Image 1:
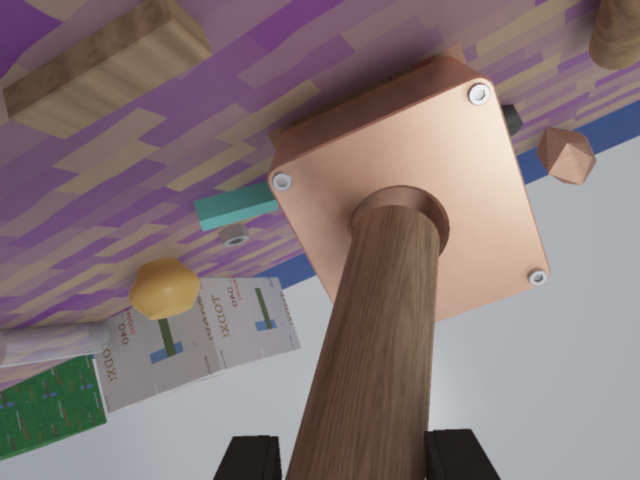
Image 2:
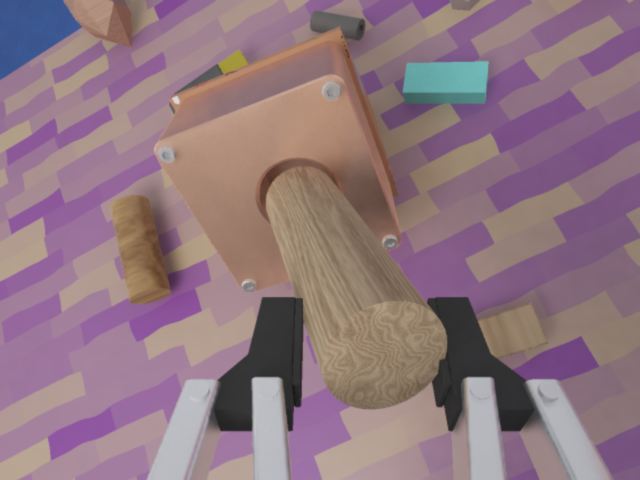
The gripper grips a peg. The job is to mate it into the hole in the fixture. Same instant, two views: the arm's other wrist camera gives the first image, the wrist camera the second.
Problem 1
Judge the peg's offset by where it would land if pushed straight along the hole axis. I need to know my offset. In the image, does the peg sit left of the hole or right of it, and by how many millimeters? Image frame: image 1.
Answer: Left of it, 1 mm
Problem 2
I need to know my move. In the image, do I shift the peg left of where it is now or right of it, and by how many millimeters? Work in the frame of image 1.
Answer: Right of it, 1 mm
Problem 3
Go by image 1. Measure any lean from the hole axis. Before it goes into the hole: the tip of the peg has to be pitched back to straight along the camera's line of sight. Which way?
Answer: Away from the lens
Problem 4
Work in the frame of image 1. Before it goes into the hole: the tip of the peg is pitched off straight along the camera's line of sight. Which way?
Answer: Toward the lens
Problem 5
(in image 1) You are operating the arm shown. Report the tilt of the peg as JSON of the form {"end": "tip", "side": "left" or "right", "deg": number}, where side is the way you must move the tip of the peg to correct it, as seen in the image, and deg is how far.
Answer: {"end": "tip", "side": "left", "deg": 15}
